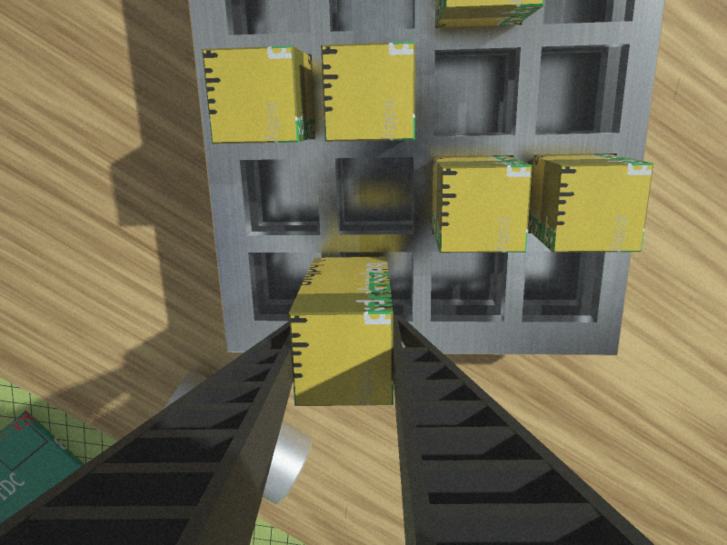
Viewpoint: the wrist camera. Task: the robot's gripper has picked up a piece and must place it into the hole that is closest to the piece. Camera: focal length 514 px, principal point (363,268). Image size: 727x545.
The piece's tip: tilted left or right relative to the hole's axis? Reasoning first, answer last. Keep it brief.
Tip at (351,291)
50 mm back along its center line: (343,349)
If it were straight, that would be at (334,355)
The difference has a component of 7.9 px right
At about 3.84 px/mm, that's 7.9 / 3.84 = 2.1 mm
Its tail end leans asin(2.1 / 50) = 2° that way, so its tip points left
Answer: Left
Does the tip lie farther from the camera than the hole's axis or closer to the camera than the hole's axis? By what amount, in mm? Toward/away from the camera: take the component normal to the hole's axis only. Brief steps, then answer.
Tip at (351,291), hole at (376,287)
Gap along the axis ≈ 3.4 mm
Pushed straight in, it lands at (352,288)
Its miss has a component of 5.5 px farther from the camera
Scale that way ≈ 2.62 px/mm
Offset = 5.5 / 2.62 = 2.1 mm
Answer: 2.1 mm farther
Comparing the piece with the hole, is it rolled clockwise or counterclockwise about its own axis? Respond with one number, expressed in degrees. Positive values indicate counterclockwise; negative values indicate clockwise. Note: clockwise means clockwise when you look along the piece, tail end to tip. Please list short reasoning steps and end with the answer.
Across its tip, its midline runs from (317,291) to (385,290)
Matched to the hole, that would run from (317,291) to (385,290)
So it's rolled about 0°
Answer: 0
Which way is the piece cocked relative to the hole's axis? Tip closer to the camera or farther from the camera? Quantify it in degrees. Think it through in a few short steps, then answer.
If it were straight, the piece would be seen about 20° from end-on
It's seen about 18° from end-on
Its tail end leans 20 - 18 = 2° closer to the camera, so its tip points farther from the camera
Answer: 2° farther
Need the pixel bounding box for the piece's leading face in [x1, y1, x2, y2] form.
[316, 257, 385, 323]
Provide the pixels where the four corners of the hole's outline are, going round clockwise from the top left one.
(338,252), (413,251), (413,321), (341,321)
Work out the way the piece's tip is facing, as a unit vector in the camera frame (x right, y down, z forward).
[0.02, -0.26, 0.97]
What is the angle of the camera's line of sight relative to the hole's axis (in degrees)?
19
